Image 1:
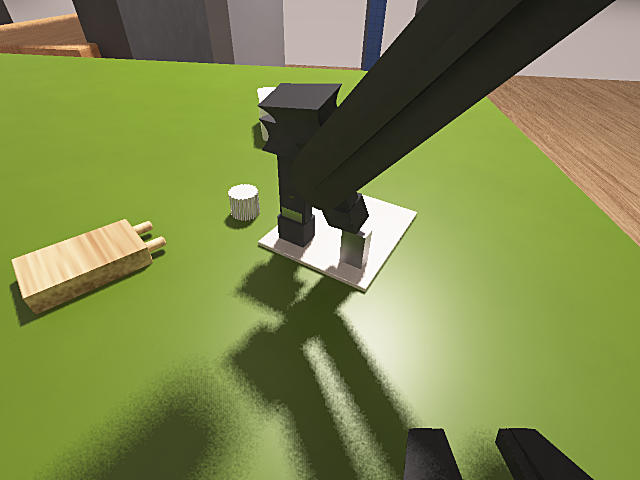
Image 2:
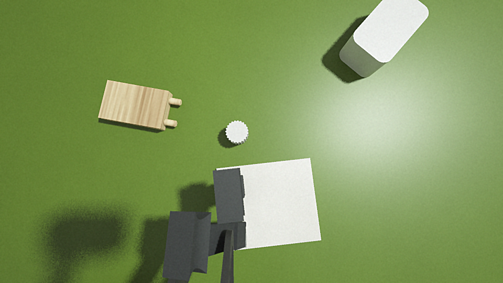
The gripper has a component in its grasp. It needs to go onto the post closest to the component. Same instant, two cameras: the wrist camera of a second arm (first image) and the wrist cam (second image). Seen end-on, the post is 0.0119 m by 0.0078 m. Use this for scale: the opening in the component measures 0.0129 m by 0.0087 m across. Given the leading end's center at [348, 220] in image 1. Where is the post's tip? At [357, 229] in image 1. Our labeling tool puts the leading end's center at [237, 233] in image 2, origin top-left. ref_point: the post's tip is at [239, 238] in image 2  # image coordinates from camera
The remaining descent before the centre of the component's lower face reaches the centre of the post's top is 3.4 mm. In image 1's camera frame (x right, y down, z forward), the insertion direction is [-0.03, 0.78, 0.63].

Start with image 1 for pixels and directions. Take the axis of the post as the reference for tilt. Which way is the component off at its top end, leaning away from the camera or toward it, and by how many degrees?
Toward the camera, 13°

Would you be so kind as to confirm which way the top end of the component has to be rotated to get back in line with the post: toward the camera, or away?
Away

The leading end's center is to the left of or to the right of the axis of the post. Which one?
left

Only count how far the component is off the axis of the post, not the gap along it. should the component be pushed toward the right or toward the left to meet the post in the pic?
toward the right

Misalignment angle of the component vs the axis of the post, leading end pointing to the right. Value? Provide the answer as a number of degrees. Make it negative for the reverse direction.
19

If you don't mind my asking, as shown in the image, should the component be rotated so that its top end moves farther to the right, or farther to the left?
Its top end should move 19° farther to the right.

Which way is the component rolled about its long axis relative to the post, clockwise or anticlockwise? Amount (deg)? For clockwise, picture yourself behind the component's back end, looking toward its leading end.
clockwise, 6°

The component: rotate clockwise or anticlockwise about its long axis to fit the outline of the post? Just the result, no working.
anticlockwise

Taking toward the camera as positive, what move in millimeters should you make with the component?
1.0 mm

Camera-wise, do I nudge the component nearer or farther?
nearer

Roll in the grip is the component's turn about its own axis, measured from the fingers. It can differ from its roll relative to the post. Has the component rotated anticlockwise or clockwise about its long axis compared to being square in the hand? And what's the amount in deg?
clockwise, 2°
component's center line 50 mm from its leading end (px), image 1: [310, 127]
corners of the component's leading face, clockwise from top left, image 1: [341, 207], [370, 215], [356, 235], [327, 226]
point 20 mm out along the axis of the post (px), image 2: [237, 249]
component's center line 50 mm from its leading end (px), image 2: [194, 241]
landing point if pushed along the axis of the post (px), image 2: [237, 232]
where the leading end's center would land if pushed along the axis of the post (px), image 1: [348, 226]

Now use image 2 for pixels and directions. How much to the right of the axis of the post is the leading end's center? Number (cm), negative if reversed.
-0.21

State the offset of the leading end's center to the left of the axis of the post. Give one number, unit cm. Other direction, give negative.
0.21
